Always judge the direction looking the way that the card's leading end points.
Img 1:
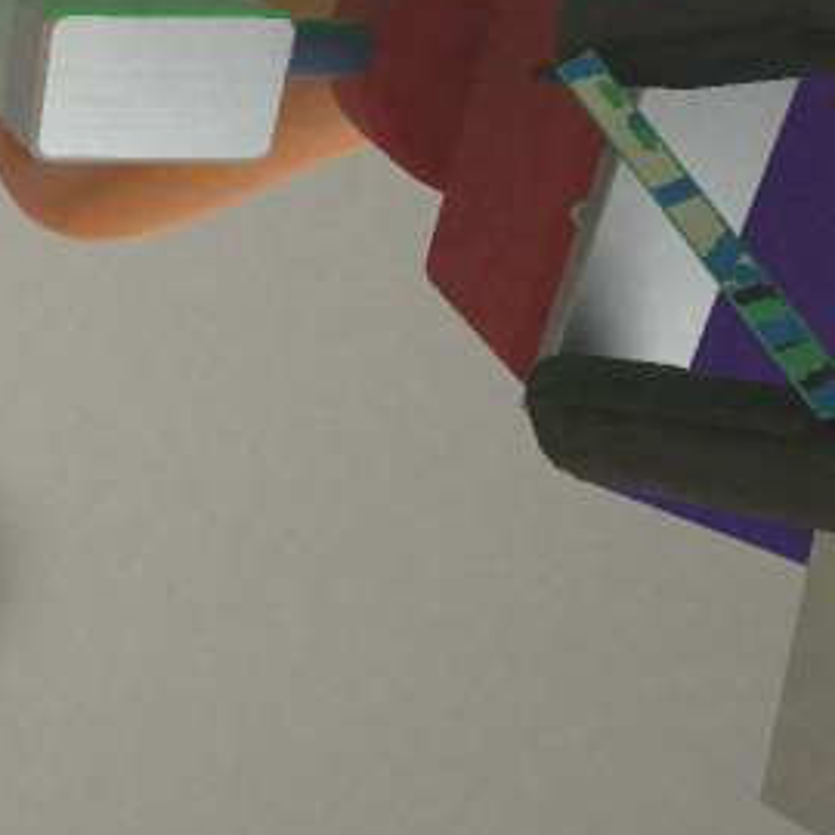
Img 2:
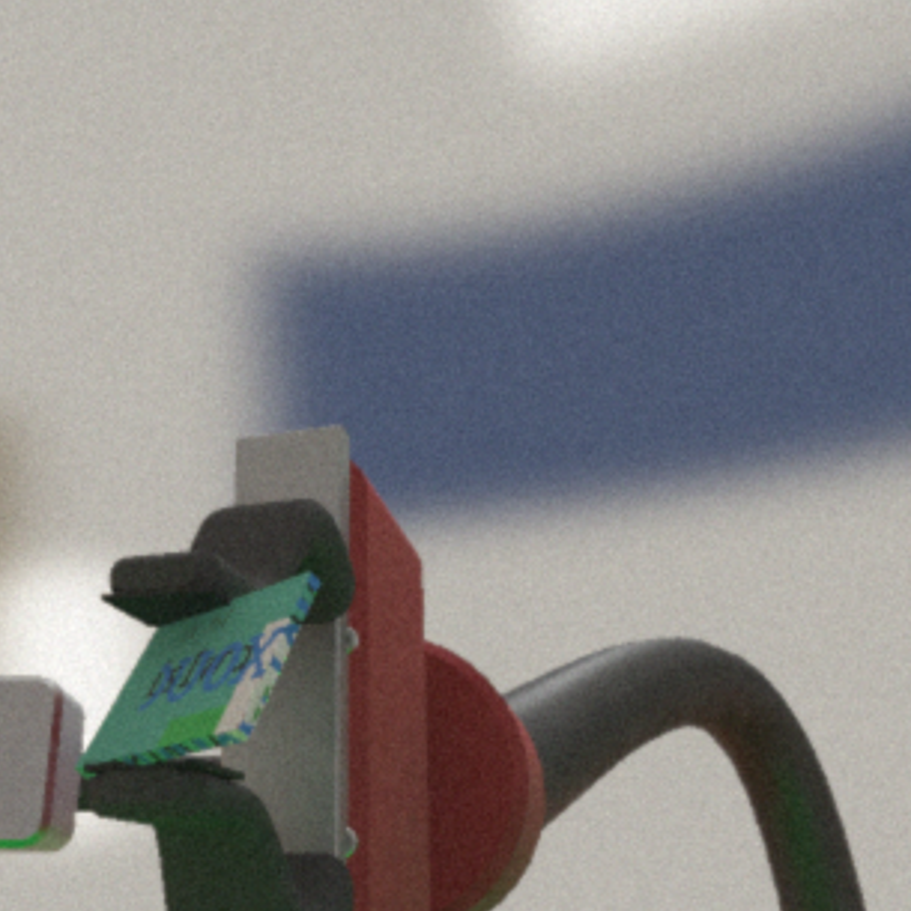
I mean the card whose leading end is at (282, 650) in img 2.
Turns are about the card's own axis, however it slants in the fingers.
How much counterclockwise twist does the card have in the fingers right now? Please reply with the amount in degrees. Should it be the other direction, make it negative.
29
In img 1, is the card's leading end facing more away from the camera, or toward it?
Away
